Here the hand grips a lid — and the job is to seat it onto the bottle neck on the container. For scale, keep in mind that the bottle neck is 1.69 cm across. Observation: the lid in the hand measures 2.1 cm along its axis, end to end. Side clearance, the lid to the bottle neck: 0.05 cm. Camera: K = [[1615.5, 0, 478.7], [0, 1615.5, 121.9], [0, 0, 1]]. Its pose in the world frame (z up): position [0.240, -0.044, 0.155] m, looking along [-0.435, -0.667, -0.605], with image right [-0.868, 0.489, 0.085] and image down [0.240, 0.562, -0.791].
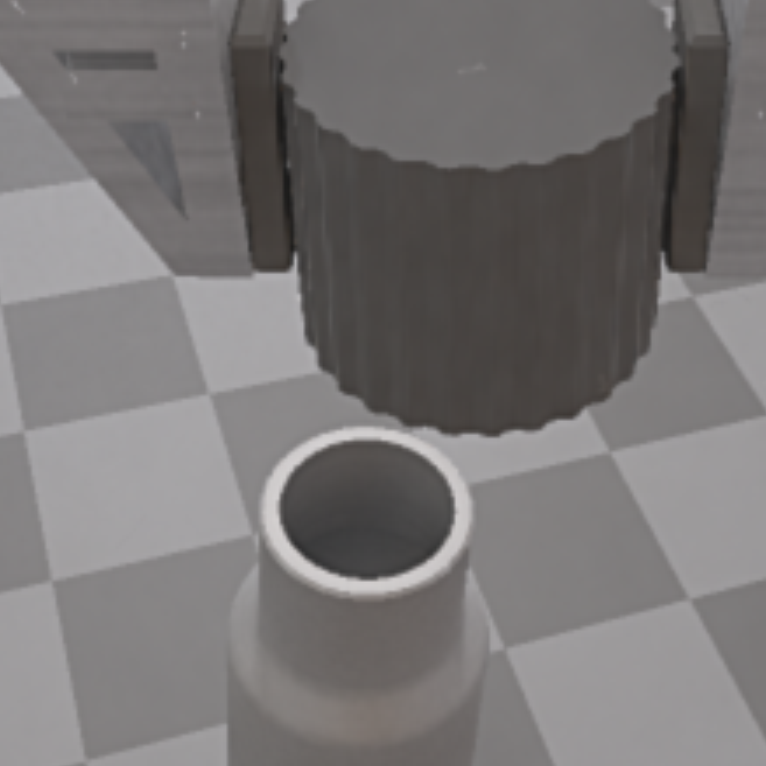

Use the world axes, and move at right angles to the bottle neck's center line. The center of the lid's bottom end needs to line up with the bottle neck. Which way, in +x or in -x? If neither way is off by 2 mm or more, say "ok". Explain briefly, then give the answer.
Move right ≈ -6.7 mm, along [-0.85, 0.52, 0.00]
Move away from the camera ≈ 3.7 mm, along [-0.52, -0.85, 0.00]
x: -6.7 × -0.85 + 3.7 × -0.52 = 3.8 mm
Answer: +x

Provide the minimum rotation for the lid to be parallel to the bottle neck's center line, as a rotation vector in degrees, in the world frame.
[-3, -4, 0]

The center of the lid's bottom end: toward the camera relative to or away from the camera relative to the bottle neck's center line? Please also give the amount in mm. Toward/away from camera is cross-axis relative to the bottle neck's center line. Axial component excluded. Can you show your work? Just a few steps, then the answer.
Leading end at (479, 303), bottle neck at (367, 506)
Gap along the axis ≈ 26.2 mm
Pushed straight on, it lands at (450, 552)
Its miss has a component of 38.7 px toward the camera
Scale that way ≈ 10.46 px/mm
Offset = 38.7 / 10.46 = 3.7 mm
Answer: Toward, 3.7 mm

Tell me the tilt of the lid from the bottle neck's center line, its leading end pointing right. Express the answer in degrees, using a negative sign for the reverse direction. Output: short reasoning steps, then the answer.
Leading end at (479, 303)
20 mm back along its center line: (479, 56)
If it were straight, that would be at (508, 58)
The difference has a component of 28.8 px left
At about 16.93 px/mm, that's 28.8 / 16.93 = 1.7 mm
Its rear end leans asin(1.7 / 20) = 5° that way, so its leading end points right
Answer: 5

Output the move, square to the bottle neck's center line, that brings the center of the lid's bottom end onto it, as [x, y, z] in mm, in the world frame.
[3.7, -6.6, 0.0]

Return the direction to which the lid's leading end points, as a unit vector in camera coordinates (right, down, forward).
[0.00, 0.80, 0.60]

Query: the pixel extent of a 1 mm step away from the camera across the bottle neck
10.2
